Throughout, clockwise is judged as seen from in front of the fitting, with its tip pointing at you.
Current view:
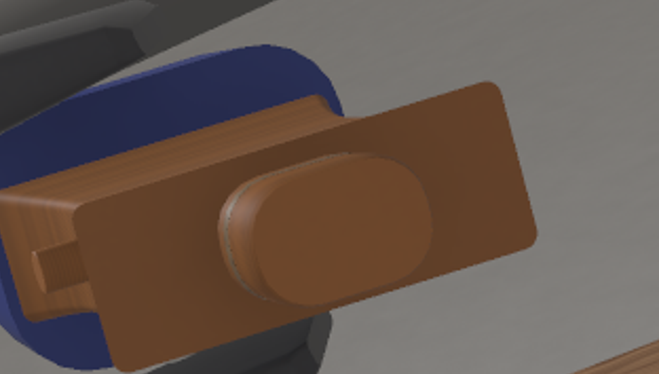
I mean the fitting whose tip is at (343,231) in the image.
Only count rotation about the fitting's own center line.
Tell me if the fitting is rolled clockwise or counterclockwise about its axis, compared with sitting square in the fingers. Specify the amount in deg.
14 degrees clockwise
